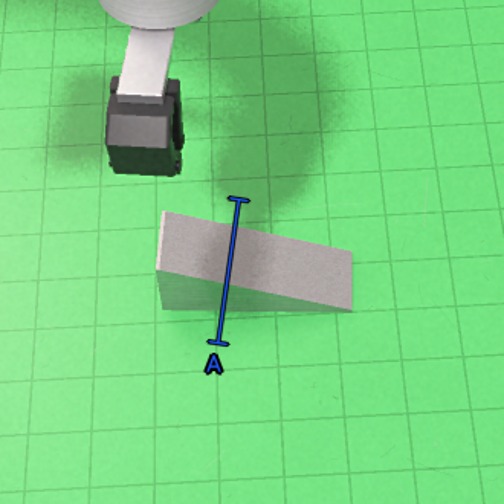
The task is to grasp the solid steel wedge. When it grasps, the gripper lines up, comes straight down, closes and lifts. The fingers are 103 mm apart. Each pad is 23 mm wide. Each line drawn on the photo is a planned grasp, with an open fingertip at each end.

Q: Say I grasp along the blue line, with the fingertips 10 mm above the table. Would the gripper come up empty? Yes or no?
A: No
